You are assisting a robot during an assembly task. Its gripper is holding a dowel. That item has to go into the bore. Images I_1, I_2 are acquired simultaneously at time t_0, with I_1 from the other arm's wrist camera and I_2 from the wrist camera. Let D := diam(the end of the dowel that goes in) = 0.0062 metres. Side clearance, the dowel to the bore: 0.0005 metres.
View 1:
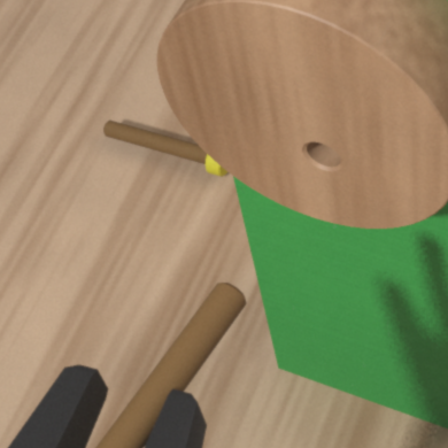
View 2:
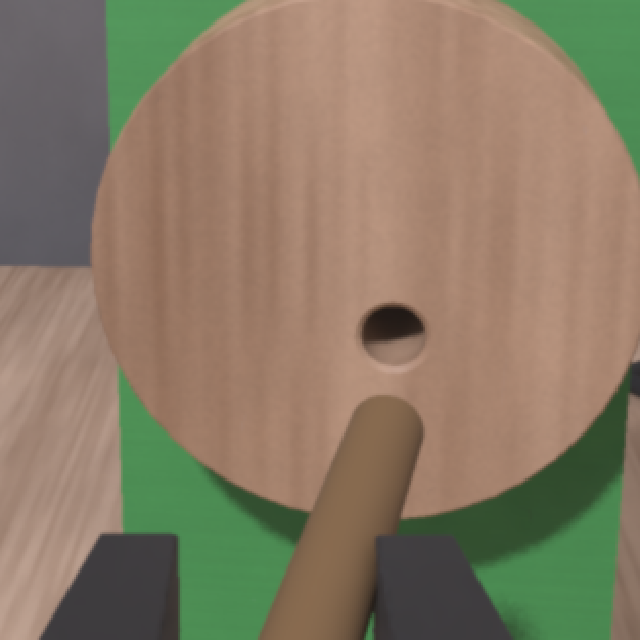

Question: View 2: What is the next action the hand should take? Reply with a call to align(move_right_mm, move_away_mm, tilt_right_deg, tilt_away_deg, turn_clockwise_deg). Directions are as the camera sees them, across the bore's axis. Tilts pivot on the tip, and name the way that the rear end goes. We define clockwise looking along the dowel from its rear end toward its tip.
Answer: align(0.1, 7.8, 7, 0, 0)

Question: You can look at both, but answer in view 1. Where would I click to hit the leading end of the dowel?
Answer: (233, 291)

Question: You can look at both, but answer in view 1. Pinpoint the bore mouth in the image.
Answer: (322, 156)

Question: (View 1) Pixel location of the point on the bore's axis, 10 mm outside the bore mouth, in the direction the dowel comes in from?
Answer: (301, 196)

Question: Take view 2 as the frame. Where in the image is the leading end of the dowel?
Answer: (388, 425)

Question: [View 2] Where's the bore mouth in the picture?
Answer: (393, 337)

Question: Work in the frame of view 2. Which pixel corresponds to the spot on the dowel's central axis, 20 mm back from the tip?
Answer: (343, 550)

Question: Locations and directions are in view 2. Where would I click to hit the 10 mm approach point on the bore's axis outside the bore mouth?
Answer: (391, 375)

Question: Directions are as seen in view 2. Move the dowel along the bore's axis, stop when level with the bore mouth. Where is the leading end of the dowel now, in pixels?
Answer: (396, 271)

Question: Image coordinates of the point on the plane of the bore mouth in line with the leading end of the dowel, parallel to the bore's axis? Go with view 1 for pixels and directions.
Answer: (319, 131)

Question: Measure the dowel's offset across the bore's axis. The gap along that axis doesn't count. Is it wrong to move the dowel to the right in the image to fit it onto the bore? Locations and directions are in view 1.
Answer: No
